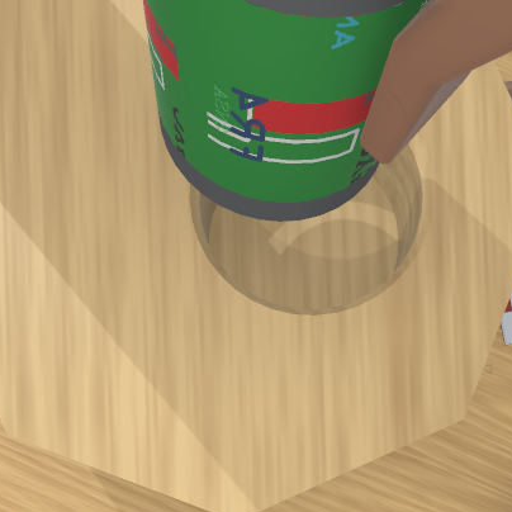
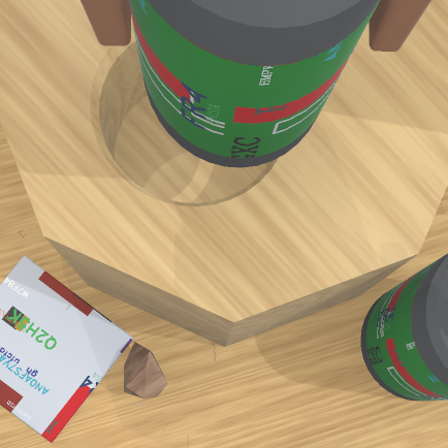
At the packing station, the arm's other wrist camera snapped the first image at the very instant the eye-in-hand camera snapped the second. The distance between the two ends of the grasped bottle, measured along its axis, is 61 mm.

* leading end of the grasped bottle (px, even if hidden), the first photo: [274, 124]
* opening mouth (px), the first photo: [311, 193]
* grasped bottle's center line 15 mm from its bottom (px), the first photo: [283, 51]
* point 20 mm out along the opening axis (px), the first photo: [321, 129]
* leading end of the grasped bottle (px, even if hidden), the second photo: [235, 74]
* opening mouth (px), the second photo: [191, 108]
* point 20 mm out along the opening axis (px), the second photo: [189, 42]
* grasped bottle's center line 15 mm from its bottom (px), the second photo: [243, 26]
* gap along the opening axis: 11.6 mm
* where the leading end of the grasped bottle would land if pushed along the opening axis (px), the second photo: [232, 108]
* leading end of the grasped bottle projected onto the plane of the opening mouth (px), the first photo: [272, 162]

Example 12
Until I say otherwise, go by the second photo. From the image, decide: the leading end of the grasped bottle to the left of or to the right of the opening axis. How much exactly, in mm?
11.6 mm right

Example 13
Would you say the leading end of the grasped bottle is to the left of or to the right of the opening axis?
right

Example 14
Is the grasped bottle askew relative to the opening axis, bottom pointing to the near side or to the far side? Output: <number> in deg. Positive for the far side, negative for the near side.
8.8

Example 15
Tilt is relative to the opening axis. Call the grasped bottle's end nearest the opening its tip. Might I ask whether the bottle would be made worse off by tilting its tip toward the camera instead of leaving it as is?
No

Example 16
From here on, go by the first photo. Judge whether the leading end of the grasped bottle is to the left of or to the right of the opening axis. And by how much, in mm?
9.6 mm left
